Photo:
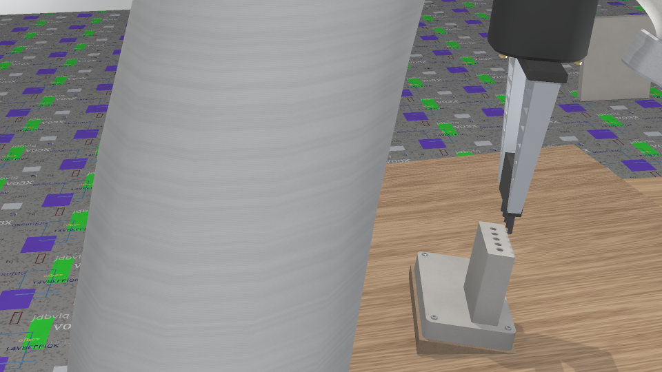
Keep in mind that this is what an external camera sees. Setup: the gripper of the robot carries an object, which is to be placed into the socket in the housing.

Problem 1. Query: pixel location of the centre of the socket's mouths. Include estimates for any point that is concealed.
(496,238)
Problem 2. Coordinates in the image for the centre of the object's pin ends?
(506,221)
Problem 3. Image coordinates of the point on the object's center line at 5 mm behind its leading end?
(507,215)
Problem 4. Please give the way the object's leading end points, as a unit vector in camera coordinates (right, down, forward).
[-0.08, 0.90, 0.43]
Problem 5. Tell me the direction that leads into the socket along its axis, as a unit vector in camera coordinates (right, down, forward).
[-0.15, 0.91, 0.39]
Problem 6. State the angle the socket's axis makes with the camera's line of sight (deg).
66.2 degrees
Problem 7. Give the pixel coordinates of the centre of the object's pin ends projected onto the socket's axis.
(500,222)
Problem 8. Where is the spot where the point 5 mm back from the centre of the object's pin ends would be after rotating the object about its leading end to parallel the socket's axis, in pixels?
(507,215)
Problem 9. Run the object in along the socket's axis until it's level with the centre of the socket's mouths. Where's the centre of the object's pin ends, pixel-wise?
(502,238)
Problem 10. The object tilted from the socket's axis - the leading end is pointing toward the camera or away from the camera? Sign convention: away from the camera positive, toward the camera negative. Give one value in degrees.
+3.7
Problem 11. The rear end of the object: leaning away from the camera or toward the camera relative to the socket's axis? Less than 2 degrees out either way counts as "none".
Toward
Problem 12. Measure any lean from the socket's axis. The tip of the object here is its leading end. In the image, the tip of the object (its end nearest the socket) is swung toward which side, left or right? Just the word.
right
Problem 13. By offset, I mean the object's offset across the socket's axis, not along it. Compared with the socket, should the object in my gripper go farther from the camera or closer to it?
It should go closer to the camera.
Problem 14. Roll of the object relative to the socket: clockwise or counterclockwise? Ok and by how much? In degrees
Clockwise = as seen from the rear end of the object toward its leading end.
0.0 degrees
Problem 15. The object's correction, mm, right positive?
-3.5 mm
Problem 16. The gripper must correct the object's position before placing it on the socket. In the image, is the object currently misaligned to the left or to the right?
To the right
